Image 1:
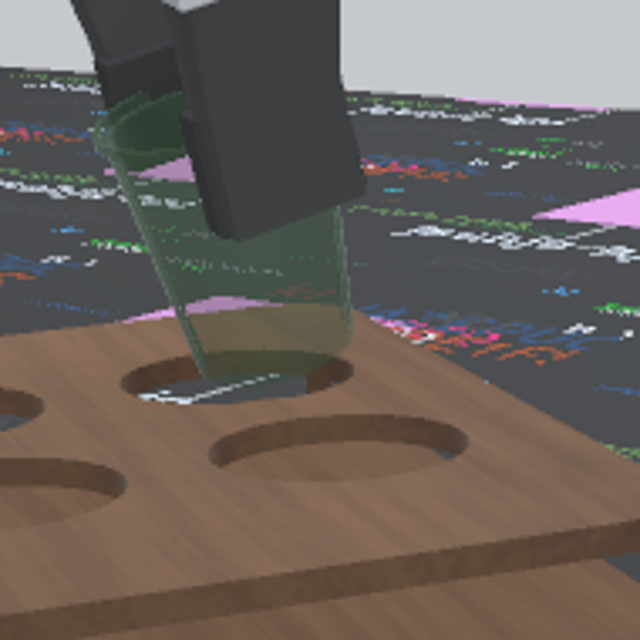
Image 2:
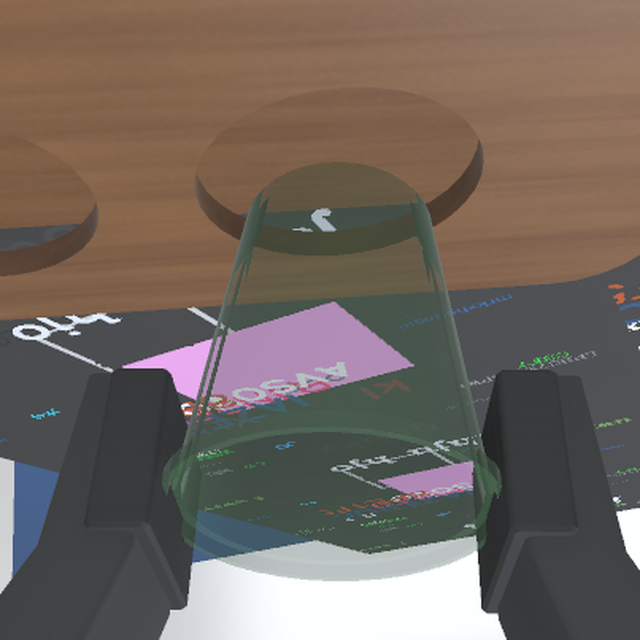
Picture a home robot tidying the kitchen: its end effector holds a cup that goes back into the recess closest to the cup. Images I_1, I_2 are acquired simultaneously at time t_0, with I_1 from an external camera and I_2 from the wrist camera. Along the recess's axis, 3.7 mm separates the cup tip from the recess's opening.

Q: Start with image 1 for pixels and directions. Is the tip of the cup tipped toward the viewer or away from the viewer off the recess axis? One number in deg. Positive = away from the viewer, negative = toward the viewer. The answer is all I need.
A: 10
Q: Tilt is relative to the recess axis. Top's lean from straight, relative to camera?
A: 10° toward the camera.
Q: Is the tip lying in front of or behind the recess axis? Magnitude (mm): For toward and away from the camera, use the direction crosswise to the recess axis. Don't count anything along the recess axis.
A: 2 mm behind
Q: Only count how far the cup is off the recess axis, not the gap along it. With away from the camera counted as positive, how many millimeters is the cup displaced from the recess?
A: 2 mm
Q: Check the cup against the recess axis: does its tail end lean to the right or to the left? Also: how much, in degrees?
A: 11° left
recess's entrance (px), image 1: [237, 375]
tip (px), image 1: [276, 349]
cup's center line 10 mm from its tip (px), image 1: [262, 297]
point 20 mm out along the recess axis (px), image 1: [230, 260]
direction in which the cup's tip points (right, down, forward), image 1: [0.23, 0.93, 0.29]
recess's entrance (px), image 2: [339, 184]
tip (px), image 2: [338, 234]
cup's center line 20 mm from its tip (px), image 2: [336, 344]
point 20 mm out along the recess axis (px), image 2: [353, 314]
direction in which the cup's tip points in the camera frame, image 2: [0.02, -0.85, 0.52]
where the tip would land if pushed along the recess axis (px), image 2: [336, 212]
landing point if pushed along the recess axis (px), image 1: [277, 371]
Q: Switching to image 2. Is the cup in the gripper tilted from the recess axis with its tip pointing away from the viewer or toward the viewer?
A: away
